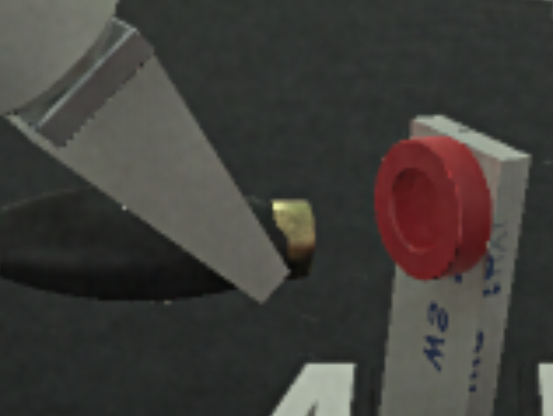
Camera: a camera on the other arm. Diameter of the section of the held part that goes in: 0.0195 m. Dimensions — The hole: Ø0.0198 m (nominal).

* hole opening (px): [415, 210]
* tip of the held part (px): [306, 239]
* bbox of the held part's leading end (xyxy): [299, 202, 314, 276]
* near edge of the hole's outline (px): [439, 206]
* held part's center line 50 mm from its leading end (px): [97, 241]
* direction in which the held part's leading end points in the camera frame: [0.95, 0.00, 0.30]
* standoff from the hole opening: 19.5 mm
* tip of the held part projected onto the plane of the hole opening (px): [370, 228]
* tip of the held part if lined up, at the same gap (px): [349, 221]
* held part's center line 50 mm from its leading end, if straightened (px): [115, 271]

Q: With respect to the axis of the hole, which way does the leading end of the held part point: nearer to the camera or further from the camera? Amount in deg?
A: nearer, 19 degrees

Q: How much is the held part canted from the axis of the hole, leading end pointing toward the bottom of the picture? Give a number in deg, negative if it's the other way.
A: +9

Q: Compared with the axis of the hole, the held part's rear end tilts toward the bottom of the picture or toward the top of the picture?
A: up

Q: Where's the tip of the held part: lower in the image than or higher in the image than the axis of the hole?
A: lower

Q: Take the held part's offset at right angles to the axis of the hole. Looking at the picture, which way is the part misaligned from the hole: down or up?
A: Down

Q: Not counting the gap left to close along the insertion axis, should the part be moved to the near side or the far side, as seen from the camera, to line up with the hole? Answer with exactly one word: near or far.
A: near
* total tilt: 21 degrees
